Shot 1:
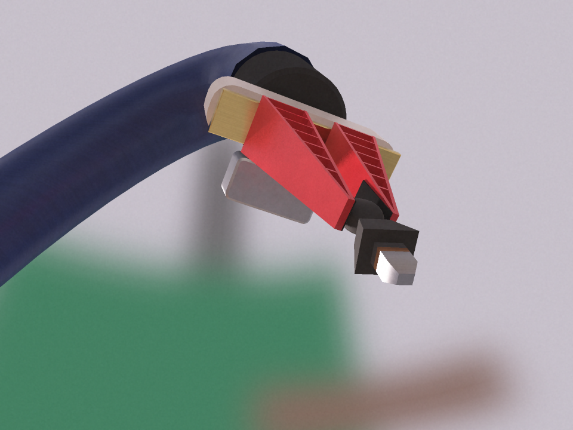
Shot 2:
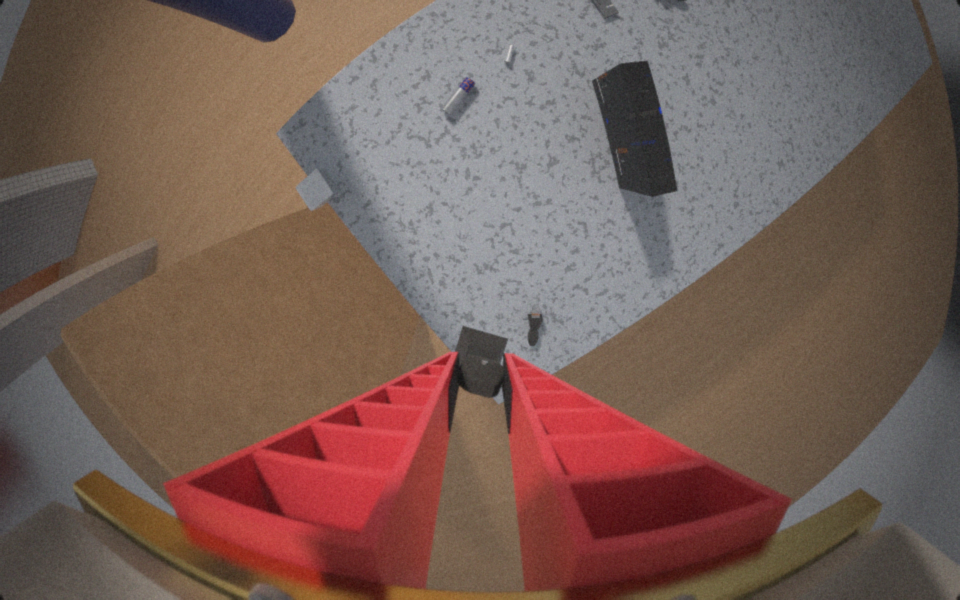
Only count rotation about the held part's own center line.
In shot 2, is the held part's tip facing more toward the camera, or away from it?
away
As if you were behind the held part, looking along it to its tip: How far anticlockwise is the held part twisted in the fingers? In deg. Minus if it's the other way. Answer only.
-15
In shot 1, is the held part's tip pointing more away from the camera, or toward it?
toward
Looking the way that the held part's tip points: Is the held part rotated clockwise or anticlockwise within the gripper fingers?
clockwise
